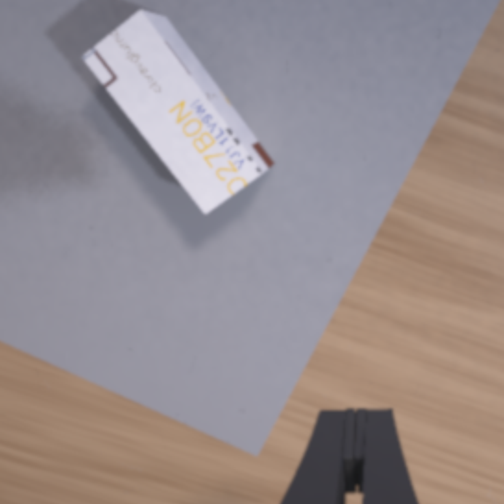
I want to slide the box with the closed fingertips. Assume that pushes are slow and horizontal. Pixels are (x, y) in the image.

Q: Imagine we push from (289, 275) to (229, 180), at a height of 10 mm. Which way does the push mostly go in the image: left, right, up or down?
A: up

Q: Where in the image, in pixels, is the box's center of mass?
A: (185, 114)

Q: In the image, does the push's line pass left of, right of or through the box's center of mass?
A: Through it

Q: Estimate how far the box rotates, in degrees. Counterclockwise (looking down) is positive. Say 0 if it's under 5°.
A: 0
